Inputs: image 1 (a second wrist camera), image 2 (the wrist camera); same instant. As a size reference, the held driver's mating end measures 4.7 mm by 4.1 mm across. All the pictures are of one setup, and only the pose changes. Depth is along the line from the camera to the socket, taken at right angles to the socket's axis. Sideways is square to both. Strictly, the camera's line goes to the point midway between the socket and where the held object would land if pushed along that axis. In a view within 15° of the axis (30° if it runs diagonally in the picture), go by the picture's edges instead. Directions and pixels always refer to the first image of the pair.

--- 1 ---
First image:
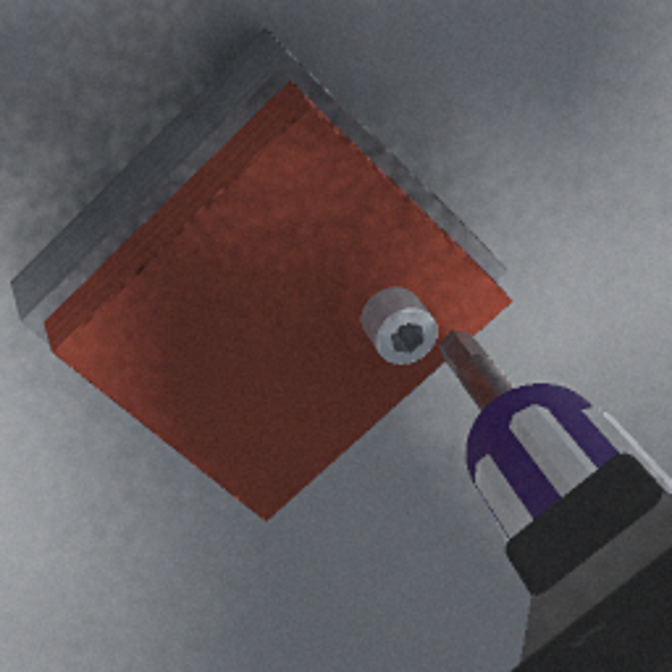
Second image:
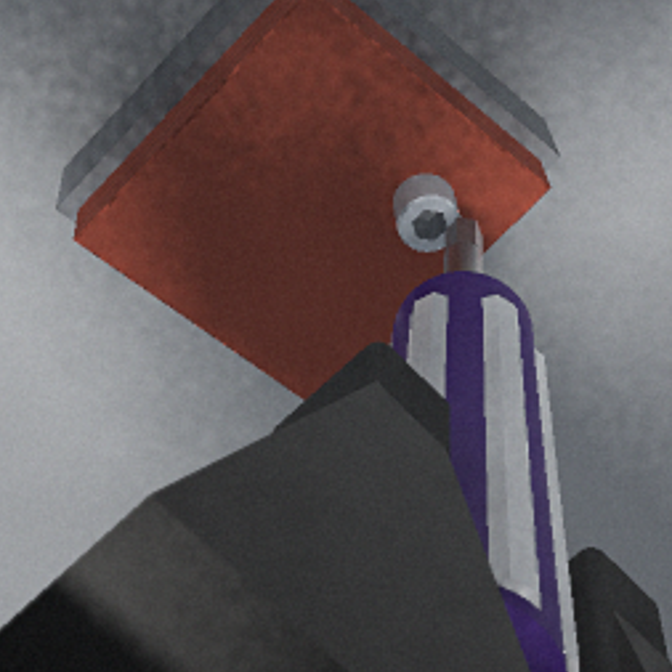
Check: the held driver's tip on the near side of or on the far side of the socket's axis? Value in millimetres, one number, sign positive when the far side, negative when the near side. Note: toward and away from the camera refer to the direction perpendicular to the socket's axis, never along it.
-0.2
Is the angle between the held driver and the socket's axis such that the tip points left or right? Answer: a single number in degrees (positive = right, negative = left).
0
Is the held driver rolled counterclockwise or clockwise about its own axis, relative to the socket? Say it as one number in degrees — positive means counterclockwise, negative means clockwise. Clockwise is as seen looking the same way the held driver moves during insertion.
4
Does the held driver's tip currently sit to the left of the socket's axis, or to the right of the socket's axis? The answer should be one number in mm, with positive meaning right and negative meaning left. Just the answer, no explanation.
4.5
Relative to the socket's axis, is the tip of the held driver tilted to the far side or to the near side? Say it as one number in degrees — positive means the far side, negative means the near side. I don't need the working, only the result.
13
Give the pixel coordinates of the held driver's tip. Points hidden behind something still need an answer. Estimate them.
(456, 345)

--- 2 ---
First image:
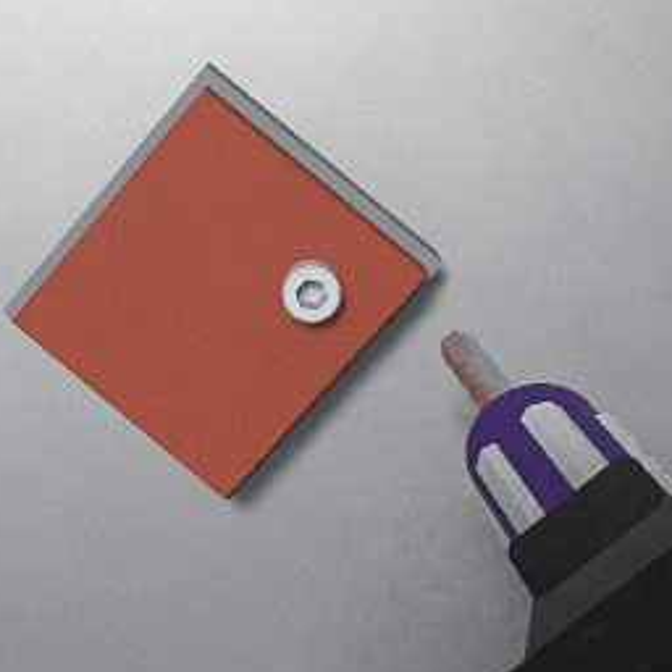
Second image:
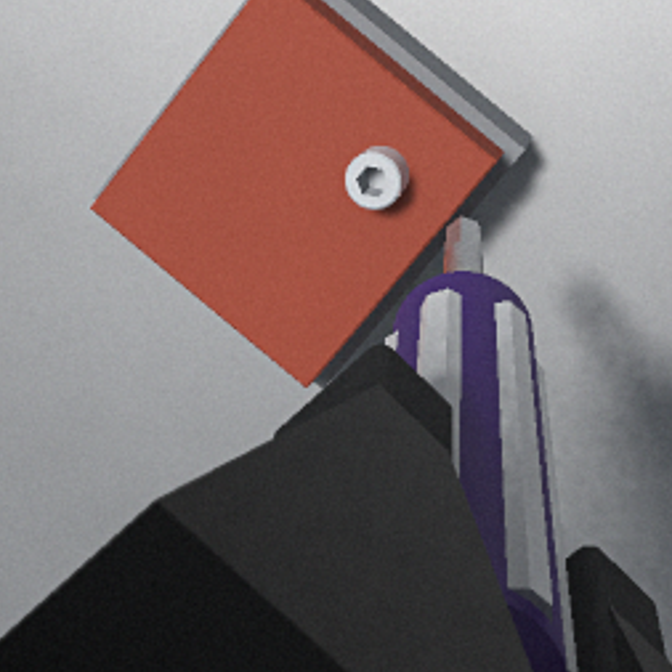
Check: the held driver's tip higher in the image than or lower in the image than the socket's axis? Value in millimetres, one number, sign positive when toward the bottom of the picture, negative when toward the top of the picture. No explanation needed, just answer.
0.7
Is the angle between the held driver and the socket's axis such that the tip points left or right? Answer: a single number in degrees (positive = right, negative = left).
-8
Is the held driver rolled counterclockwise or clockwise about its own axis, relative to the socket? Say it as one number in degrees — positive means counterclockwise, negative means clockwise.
-12
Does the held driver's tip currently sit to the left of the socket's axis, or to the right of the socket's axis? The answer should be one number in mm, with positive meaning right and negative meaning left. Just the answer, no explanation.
17.9
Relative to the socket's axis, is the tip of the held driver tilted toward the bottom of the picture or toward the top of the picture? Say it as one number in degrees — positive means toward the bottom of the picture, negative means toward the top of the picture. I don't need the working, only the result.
-7
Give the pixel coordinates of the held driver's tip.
(456, 345)

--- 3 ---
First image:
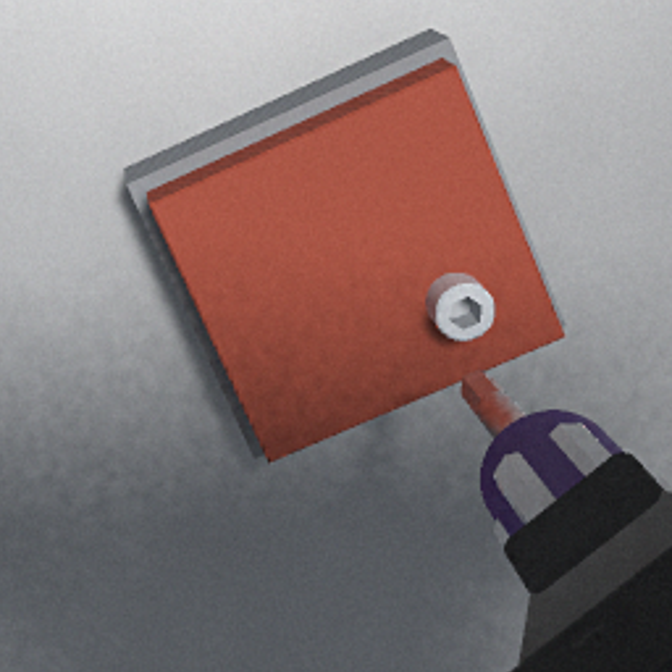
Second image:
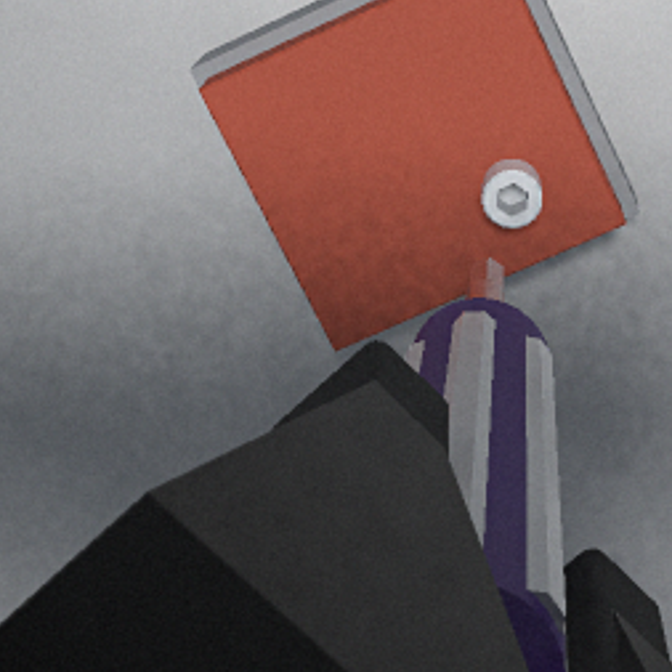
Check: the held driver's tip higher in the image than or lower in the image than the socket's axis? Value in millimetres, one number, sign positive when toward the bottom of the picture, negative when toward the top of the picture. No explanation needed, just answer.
3.6
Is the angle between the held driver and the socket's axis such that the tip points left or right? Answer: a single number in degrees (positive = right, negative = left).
1
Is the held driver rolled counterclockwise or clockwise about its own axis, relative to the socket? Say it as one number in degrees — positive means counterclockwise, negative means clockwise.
1
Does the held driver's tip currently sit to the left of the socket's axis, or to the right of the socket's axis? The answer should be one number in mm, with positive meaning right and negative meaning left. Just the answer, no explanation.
-3.4
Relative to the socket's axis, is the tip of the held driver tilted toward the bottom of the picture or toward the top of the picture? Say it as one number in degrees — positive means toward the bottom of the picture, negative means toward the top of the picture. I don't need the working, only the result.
2
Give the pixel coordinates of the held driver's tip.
(476, 385)

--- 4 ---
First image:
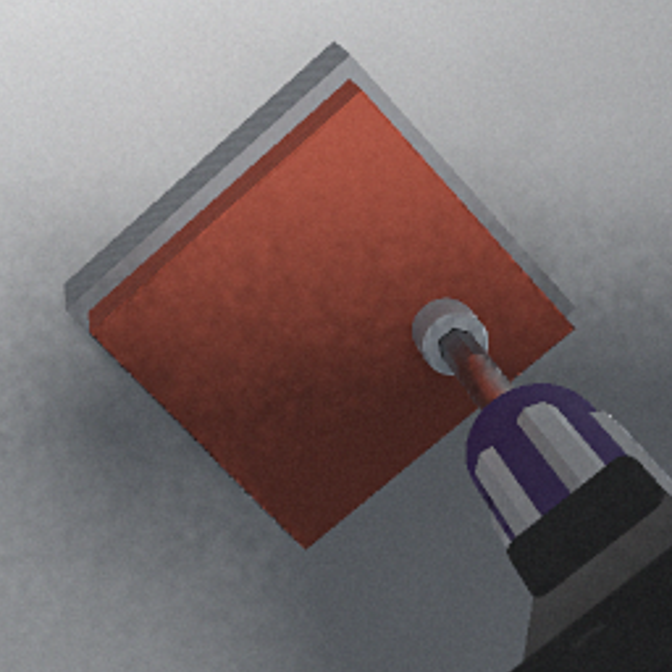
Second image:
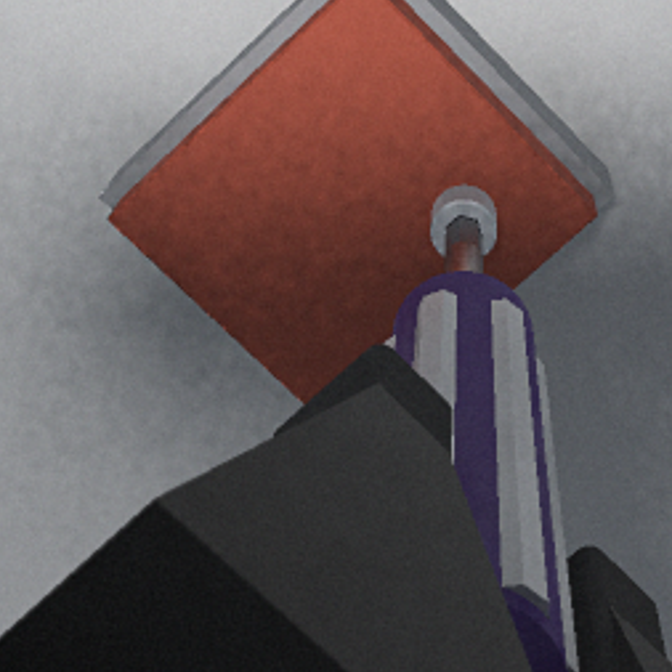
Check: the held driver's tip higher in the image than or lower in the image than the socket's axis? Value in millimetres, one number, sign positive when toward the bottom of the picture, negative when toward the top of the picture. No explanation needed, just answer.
0.0
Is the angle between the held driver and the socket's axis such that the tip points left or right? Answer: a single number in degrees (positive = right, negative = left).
0
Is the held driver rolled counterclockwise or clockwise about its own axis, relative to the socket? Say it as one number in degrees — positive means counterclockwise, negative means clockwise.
0
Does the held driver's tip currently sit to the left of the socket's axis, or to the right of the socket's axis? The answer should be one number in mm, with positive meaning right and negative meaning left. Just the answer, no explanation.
0.0
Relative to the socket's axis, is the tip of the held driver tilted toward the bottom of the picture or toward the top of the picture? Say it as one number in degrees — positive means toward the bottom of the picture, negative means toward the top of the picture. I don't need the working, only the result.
0
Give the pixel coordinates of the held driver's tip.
(456, 345)

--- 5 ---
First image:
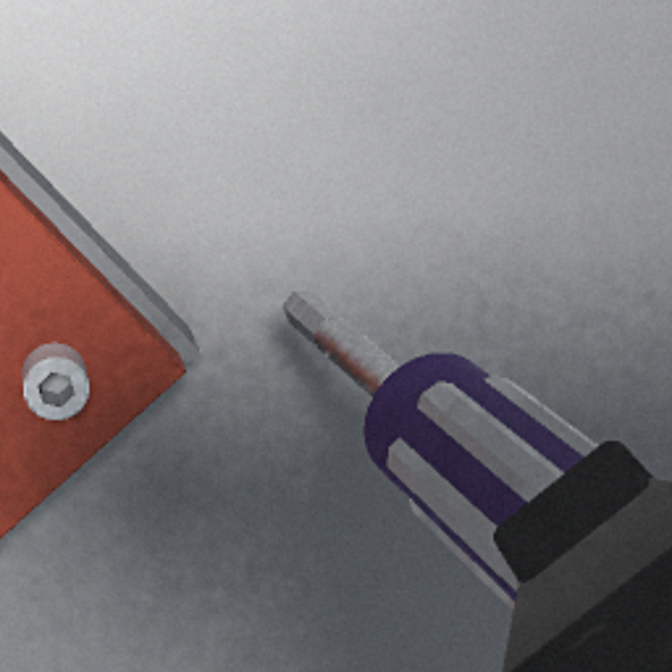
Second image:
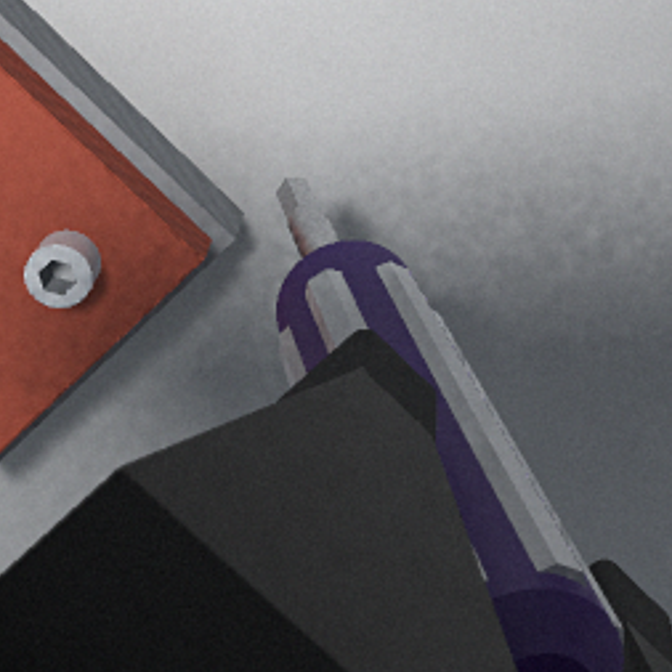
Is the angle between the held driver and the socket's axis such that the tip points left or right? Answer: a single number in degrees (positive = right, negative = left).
-10
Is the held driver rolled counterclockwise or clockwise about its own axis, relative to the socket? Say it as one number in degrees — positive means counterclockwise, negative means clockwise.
11
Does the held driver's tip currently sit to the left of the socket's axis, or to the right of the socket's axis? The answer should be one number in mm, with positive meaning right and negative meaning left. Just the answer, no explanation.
32.3
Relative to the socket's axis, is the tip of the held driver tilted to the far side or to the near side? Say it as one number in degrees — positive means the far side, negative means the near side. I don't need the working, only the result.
-10
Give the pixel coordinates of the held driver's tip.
(298, 305)

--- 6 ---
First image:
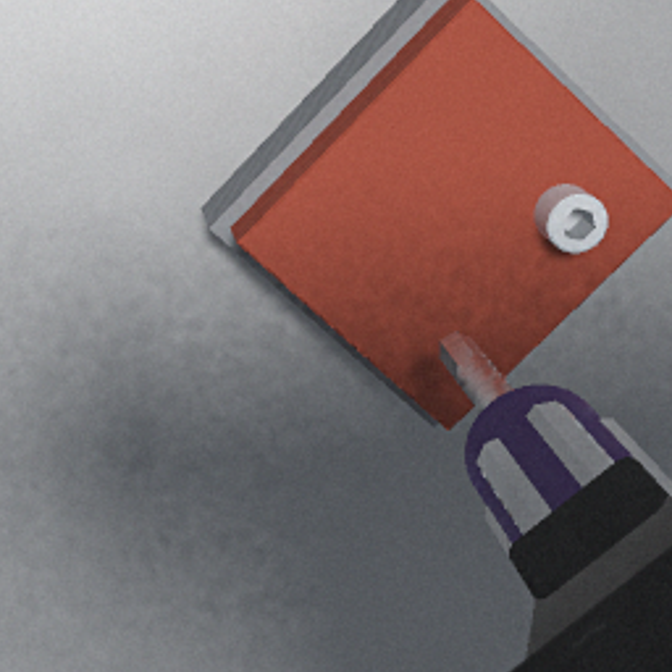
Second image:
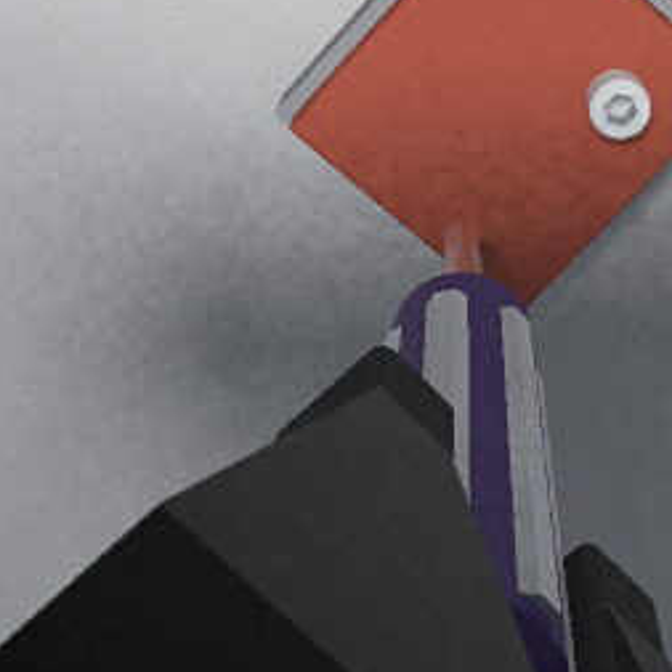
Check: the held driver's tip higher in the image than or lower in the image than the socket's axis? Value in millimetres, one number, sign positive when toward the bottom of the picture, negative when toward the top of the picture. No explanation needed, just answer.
10.7
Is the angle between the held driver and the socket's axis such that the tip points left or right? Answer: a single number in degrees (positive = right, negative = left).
0
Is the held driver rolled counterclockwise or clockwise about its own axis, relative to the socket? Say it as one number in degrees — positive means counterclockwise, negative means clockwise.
-14
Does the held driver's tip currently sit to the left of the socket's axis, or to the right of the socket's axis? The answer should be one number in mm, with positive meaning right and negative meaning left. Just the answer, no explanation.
-21.8
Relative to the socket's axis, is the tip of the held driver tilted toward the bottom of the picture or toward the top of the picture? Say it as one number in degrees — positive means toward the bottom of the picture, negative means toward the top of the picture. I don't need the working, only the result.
0
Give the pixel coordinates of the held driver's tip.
(455, 347)
